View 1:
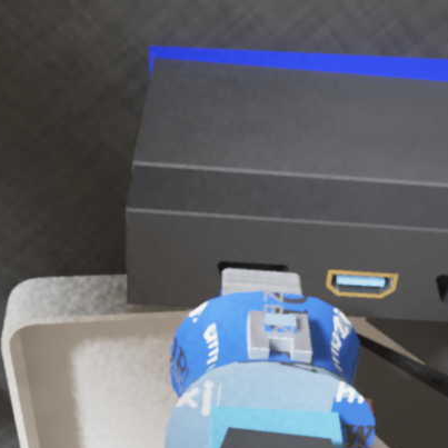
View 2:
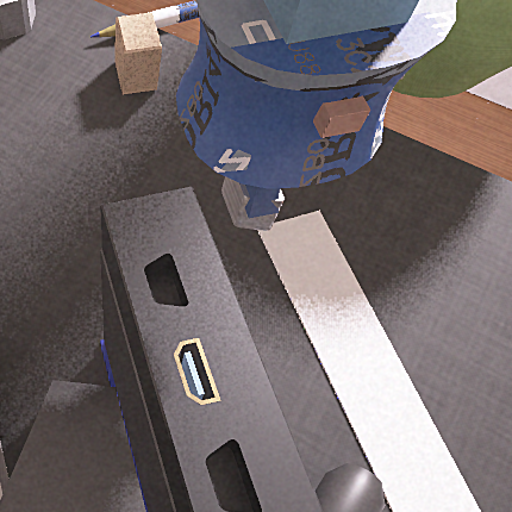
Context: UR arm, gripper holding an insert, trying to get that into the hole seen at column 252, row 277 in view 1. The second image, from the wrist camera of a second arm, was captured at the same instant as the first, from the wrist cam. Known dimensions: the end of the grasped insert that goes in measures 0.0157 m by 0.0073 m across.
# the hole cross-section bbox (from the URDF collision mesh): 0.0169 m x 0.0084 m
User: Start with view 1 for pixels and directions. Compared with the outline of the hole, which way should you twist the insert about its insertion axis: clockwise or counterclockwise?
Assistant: Twist it counterclockwise.
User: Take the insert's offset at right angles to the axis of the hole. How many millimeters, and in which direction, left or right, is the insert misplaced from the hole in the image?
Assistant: 2 mm, right
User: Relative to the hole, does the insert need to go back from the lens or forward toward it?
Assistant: Back from the lens, 15 mm.
